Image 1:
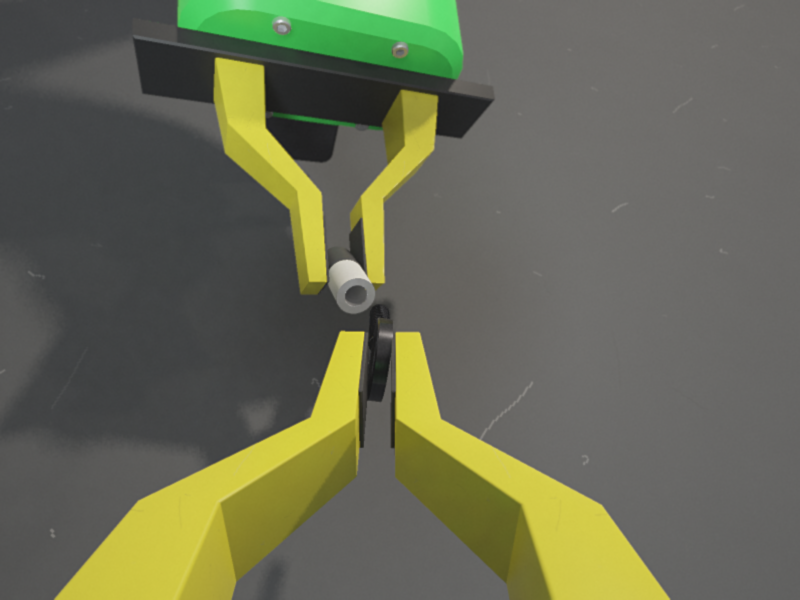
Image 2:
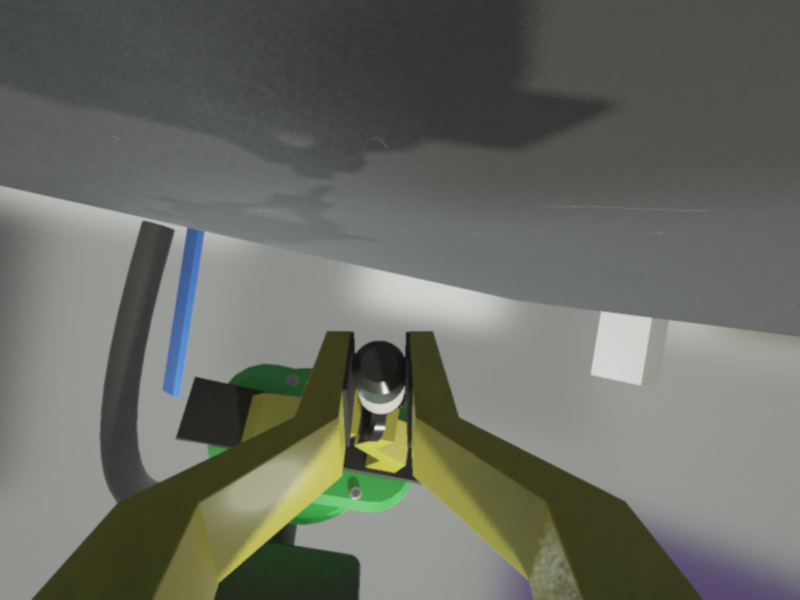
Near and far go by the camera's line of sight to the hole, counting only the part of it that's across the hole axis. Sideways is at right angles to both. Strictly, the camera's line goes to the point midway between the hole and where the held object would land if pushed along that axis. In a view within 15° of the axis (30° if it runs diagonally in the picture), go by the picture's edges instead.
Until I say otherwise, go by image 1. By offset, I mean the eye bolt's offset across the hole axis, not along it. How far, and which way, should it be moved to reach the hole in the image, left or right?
2.9 mm left

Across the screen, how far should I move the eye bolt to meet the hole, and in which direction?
2.9 mm to the left

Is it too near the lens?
No

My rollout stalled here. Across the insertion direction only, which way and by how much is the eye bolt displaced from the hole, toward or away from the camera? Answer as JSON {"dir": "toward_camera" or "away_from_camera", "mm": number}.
{"dir": "away_from_camera", "mm": 2.1}

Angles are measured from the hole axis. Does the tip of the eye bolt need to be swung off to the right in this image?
No.

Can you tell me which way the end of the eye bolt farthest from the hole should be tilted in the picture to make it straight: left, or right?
Right

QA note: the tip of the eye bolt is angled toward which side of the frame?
Right

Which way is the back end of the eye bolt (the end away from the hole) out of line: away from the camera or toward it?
Toward it

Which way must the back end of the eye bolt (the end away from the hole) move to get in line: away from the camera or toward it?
Away from the camera
